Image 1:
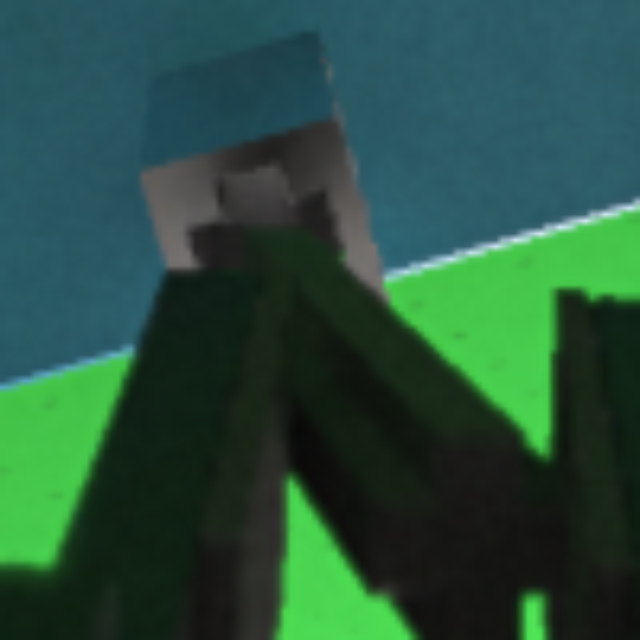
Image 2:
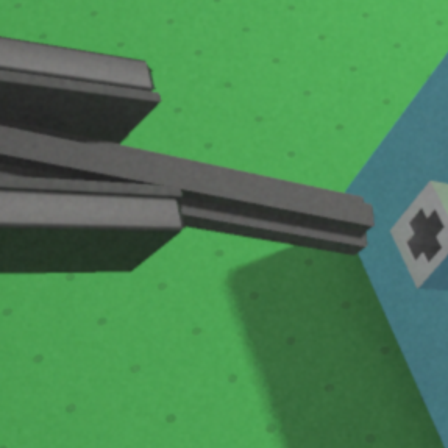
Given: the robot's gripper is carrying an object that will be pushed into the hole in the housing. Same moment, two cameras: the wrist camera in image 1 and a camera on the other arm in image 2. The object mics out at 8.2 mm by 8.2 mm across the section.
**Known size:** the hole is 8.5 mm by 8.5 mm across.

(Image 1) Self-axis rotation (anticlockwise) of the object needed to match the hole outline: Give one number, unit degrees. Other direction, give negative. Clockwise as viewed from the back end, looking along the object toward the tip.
+18.3
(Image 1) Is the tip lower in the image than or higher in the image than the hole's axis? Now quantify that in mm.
0.1 mm lower
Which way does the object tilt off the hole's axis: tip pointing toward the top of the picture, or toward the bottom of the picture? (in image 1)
Down
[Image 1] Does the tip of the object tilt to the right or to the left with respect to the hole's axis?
Left
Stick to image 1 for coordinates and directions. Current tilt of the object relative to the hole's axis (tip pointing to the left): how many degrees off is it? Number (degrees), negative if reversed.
+7.0
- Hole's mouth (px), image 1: (266, 242)
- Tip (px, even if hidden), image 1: (271, 301)
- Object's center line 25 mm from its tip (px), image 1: (348, 393)
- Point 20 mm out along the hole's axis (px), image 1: (274, 338)
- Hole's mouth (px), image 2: (423, 234)
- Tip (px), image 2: (361, 226)
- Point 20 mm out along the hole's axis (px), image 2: (319, 222)
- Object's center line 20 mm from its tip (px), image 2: (233, 202)
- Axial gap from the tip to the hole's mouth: 12.5 mm
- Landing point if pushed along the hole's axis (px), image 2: (424, 234)
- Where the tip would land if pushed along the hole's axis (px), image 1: (266, 244)
